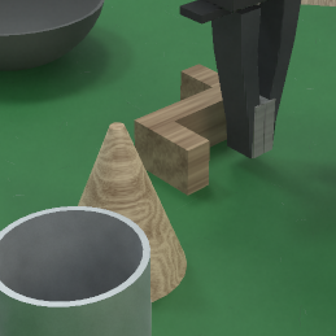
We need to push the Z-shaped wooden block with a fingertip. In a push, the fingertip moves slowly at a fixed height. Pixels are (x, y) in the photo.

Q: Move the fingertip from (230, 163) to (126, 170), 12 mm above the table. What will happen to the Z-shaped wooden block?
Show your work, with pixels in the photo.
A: In the photo, it goes mostly left.
The center of mass is at (193, 124). Projected to the push's height, it's at (193, 130).
The push's line passes below the center of mass.
Pushing left, below the center of mass, turns it clockwise.
Answer: It slides, and turns clockwise by about 45° (seen from above).
